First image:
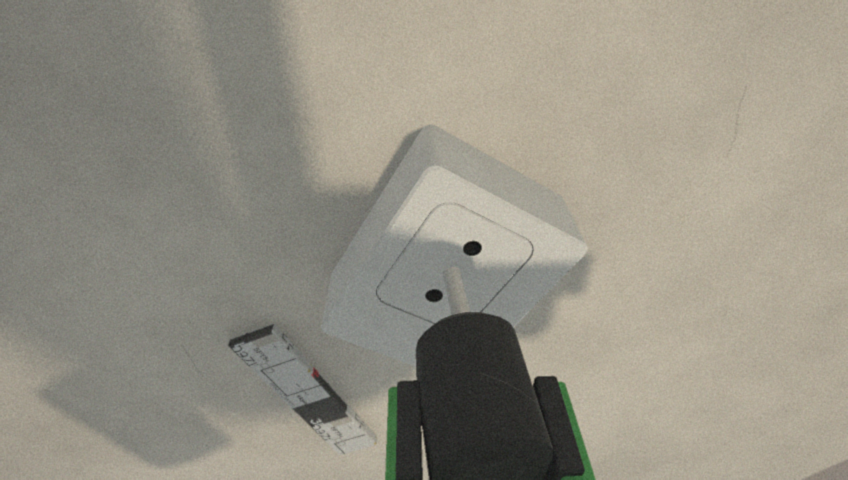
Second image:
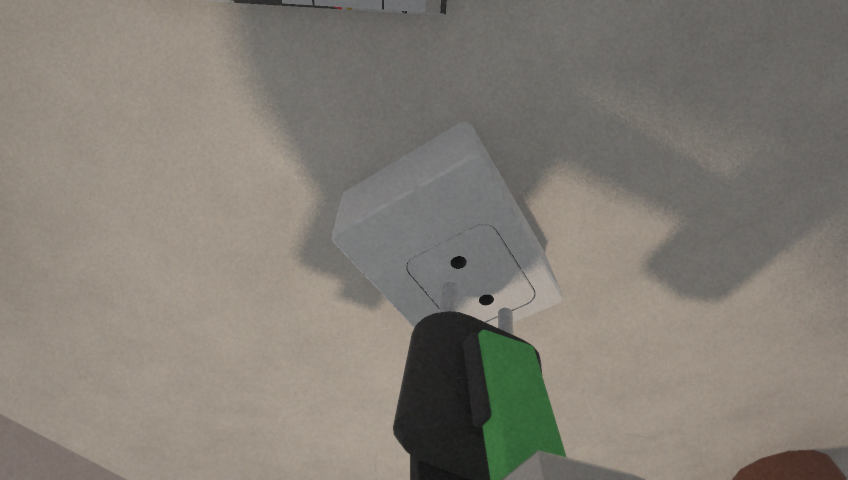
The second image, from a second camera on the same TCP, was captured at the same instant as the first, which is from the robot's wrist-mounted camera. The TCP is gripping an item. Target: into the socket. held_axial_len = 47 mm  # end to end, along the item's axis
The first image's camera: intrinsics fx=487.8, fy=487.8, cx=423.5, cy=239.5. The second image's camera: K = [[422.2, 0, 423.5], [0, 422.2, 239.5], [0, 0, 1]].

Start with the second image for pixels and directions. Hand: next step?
Swing the item's tail end 10 degrees right, pivoting on its tip. Twist it 32 degrees clockwise, as seen from its tail end. Shift the item 0.6 mm left and 1.2 mm away from the camera. Then guide it straight in.
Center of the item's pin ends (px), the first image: (450, 296)
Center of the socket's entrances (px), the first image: (452, 272)
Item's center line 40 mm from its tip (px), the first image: (483, 454)
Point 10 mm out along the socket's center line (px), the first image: (455, 298)
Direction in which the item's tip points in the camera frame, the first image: [-0.13, -0.69, 0.72]
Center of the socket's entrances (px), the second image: (472, 281)
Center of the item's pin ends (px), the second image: (478, 298)
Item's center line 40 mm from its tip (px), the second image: (472, 425)
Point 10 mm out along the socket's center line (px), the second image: (477, 304)
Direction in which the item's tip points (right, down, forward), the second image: [0.13, -0.60, 0.78]
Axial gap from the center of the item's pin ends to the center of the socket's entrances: 9.1 mm
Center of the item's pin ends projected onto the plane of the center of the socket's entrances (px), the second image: (474, 278)
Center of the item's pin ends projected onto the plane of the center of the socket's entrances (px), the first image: (447, 273)
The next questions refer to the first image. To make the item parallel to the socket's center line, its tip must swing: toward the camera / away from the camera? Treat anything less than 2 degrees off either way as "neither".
Away
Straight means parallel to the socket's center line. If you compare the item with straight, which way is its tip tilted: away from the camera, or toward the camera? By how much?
Toward the camera, 8 degrees
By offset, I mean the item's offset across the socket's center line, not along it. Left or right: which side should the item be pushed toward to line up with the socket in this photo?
right
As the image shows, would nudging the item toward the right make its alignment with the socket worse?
No
